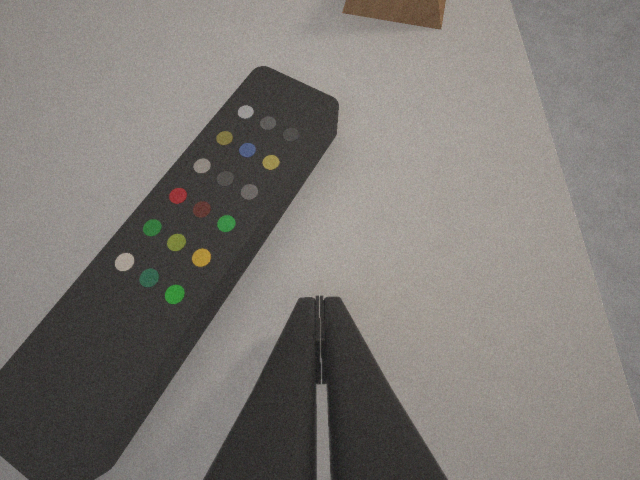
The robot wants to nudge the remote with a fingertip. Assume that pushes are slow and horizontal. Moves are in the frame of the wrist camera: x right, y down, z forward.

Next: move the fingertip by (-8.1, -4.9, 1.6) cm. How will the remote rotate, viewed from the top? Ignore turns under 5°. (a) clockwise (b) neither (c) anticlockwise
c

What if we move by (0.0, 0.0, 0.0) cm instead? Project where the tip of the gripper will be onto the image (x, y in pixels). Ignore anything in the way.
(320, 313)

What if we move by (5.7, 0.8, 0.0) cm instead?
(465, 334)

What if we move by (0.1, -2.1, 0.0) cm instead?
(322, 259)
